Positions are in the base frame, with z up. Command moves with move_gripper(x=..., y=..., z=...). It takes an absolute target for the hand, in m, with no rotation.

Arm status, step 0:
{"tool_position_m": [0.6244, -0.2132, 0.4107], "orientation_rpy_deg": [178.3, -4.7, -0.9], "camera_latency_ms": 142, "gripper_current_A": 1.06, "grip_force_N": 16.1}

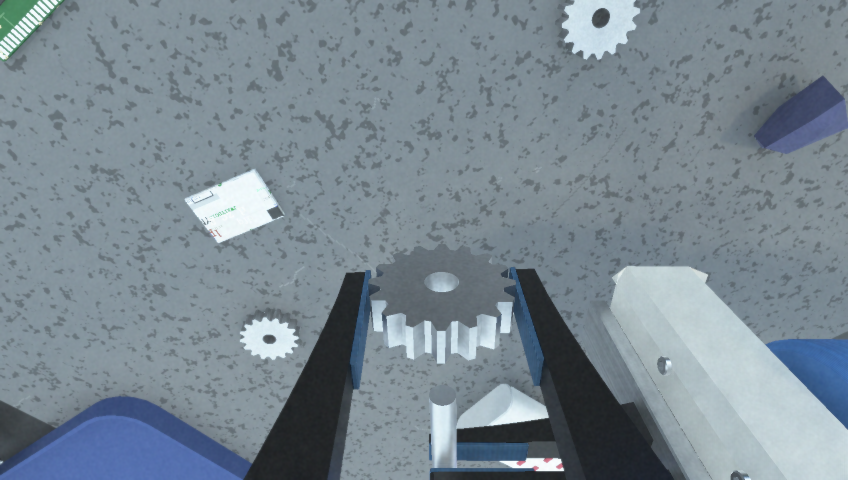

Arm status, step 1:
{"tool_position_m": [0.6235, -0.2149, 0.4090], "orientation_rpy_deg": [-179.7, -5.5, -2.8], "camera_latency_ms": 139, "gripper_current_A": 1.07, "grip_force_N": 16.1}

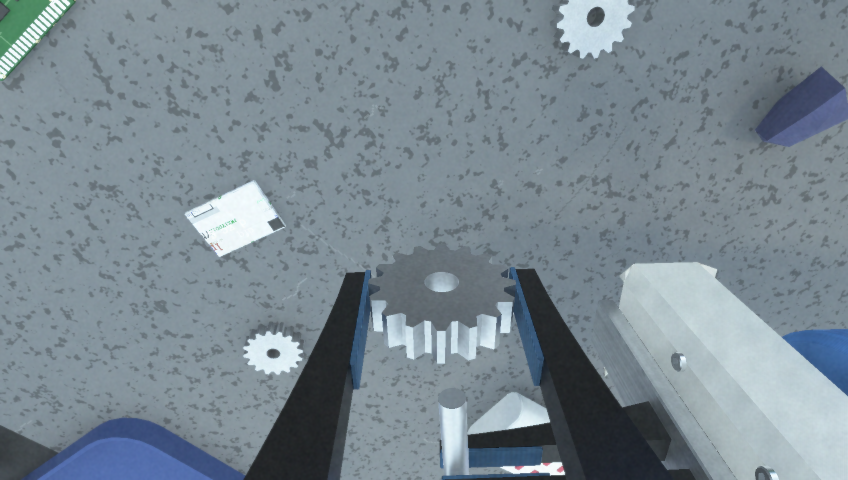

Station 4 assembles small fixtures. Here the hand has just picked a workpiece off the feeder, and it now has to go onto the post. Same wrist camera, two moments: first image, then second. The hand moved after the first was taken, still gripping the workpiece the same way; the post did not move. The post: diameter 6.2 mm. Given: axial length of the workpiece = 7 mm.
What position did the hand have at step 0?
[0.6244, -0.2132, 0.4107]

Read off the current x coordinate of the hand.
0.6235 m

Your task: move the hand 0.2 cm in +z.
move_gripper(x=0.6235, y=-0.2149, z=0.4110)
